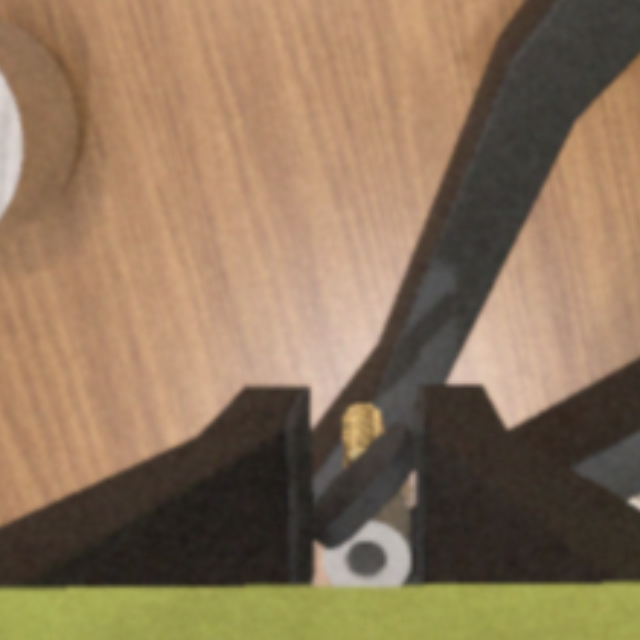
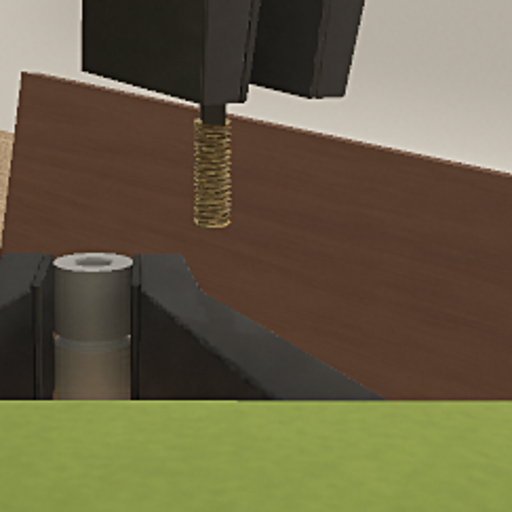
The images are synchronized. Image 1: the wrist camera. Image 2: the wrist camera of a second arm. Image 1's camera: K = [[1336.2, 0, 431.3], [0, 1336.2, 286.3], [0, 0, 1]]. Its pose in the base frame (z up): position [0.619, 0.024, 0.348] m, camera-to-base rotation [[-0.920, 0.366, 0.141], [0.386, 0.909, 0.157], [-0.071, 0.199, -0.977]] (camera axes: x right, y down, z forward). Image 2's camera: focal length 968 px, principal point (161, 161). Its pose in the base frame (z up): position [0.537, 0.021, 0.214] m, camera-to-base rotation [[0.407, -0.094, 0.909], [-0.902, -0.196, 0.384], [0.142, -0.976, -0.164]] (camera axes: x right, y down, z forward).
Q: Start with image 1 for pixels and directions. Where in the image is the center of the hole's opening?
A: (366, 560)
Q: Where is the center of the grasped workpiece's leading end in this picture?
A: (363, 420)
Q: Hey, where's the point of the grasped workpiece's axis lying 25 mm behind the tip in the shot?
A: (364, 507)
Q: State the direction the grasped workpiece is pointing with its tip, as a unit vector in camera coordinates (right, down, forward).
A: [-0.06, -0.29, 0.96]
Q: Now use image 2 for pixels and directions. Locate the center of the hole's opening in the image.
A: (93, 261)
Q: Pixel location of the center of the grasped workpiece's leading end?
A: (212, 223)
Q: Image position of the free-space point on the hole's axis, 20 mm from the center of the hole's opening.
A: (93, 134)
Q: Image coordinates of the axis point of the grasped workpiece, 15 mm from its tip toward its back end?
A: (212, 113)
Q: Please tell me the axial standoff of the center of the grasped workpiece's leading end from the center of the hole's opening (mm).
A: 9.9 mm
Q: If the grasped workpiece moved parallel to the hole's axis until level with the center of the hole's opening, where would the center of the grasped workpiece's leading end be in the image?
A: (211, 295)
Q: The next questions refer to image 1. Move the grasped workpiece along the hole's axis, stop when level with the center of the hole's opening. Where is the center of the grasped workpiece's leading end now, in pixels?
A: (366, 390)
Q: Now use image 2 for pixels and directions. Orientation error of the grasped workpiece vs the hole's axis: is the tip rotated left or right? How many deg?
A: right, 1.1 degrees
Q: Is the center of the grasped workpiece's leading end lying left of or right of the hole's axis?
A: right
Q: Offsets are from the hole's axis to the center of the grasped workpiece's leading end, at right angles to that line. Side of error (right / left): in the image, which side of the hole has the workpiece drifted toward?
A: Right
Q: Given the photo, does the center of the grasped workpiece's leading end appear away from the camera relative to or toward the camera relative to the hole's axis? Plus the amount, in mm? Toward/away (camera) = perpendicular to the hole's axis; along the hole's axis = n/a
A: toward, 19.4 mm
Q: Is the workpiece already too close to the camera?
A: Yes
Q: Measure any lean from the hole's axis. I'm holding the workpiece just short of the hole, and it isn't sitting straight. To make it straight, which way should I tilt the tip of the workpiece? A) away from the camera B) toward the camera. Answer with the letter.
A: B
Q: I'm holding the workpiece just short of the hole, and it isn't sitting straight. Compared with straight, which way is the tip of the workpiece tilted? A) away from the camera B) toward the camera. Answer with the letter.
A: A
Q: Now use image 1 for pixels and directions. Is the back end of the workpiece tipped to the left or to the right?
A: right
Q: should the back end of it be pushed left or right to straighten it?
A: left
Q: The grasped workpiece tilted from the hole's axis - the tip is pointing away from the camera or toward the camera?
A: away
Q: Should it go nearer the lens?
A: No
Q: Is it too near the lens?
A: Yes
